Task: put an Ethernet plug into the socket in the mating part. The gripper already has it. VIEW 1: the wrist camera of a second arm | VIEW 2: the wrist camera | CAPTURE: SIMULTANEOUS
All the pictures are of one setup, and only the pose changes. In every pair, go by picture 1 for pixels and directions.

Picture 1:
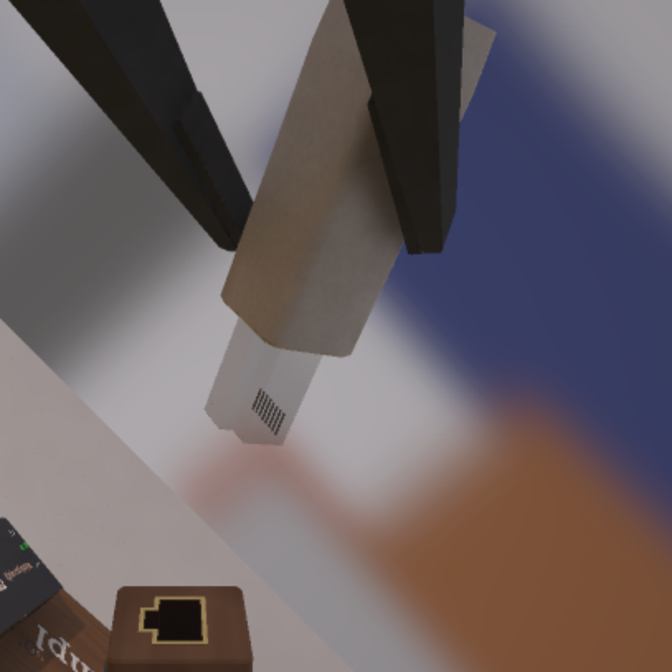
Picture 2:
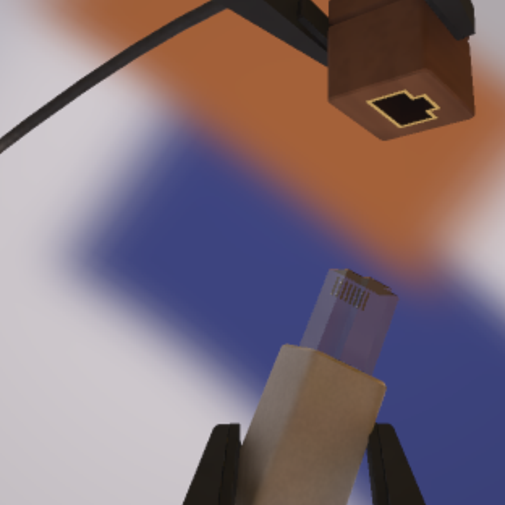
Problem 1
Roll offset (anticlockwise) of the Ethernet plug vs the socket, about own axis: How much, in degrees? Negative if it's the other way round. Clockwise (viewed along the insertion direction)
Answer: 25
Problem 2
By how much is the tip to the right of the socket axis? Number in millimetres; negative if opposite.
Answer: 9.0
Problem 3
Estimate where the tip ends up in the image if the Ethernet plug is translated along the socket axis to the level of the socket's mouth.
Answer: (237, 617)
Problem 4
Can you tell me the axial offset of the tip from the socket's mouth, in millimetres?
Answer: 31.9

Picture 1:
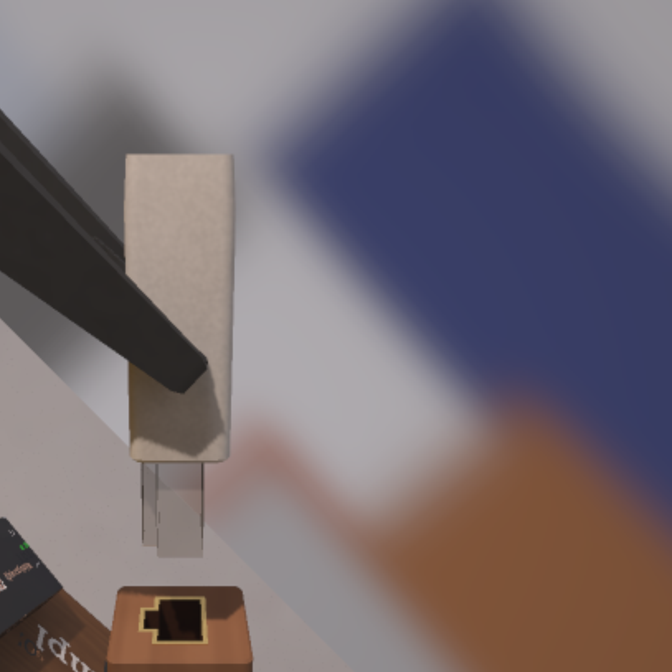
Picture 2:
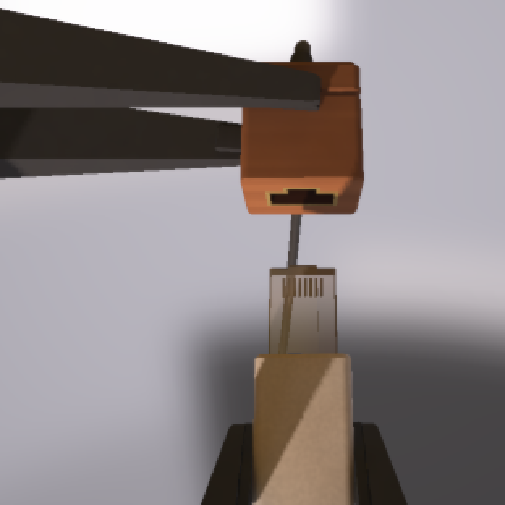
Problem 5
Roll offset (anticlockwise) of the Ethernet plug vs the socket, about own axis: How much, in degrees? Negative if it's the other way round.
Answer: 0
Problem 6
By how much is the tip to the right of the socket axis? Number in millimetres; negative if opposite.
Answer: 0.0
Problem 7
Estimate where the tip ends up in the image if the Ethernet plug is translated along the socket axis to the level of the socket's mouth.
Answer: (179, 619)
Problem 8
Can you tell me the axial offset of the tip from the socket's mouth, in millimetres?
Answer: 13.7
